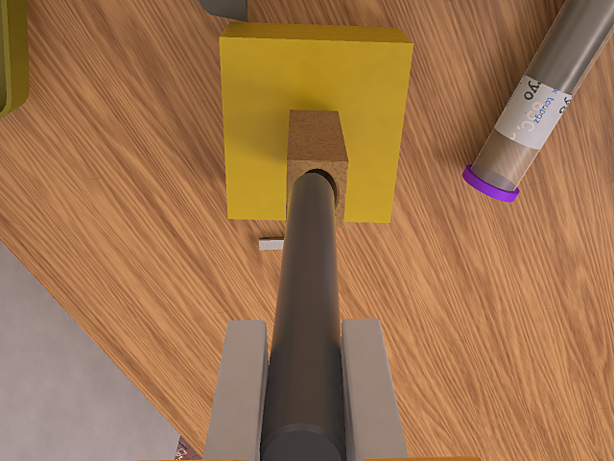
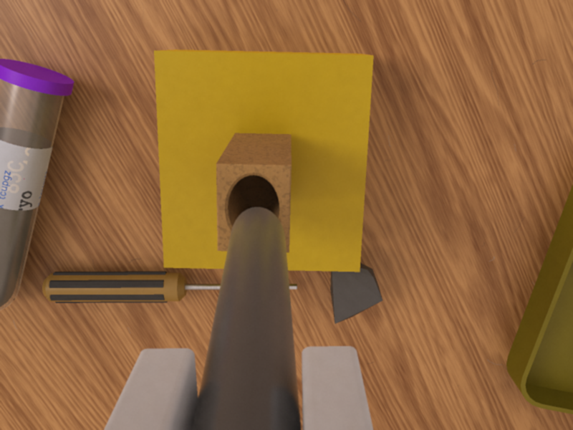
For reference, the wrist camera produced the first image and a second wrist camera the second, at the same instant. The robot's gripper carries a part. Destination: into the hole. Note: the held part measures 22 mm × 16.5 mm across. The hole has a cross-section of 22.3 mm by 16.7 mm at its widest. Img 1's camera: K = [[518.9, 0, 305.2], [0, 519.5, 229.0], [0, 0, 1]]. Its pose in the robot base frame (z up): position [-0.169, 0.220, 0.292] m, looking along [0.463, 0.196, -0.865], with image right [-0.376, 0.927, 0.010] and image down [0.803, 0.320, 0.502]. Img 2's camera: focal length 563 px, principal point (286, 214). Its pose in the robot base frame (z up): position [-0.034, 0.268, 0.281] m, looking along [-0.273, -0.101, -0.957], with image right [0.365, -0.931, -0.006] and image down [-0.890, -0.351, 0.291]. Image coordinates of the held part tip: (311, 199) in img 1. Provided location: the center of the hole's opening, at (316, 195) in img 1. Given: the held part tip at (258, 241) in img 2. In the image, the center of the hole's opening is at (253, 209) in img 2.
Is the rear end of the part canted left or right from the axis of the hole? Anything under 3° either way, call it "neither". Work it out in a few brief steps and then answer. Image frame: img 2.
Tip at (258, 241)
50 mm back along its center line: (253, 320)
If it were straight, that would be at (245, 320)
The difference has a component of 8.3 px right
At about 4.67 px/mm, that's 8.3 / 4.67 = 1.8 mm
Its rear end leans asin(1.8 / 50) = 2° that way, so its tip points left
Final answer: neither
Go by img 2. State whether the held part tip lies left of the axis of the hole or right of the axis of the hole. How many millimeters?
3.2 mm right
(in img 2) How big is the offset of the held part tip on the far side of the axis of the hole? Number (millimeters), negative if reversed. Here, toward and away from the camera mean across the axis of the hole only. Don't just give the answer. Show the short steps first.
Img 2: tip at (258, 241), hole at (253, 209)
Img 1: tip at (311, 199), hole at (316, 195)
Let g be the gap along the axis, d the offset away from img 2's camera, and s the offset to the right in img 2
s ≈ 3.2 mm
In img 2 it looks 9.1 mm out along the axis: 0.29 g + 0.96 d - 0.03 s = 9.1
In img 1 it looks 1.3 mm out along the axis: 0.45 g - 0.86 d - 0.24 s = 1.3
Solving: g = 14.5 mm, d = 5.2 mm
Final answer: 5.2
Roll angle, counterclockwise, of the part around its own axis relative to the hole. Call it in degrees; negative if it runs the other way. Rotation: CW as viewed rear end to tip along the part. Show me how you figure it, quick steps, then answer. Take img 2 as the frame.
Across its tip, its midline runs from (233, 242) to (282, 240)
Matched to the hole, that would run from (233, 241) to (282, 241)
So it's rolled about 2° counterclockwise
Final answer: 2
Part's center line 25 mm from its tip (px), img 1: (310, 234)
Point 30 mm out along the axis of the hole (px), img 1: (318, 234)
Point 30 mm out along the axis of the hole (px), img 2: (246, 240)
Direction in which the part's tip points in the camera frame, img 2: [-0.03, -0.29, 0.96]
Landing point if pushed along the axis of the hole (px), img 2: (260, 226)
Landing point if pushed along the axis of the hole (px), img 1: (310, 182)
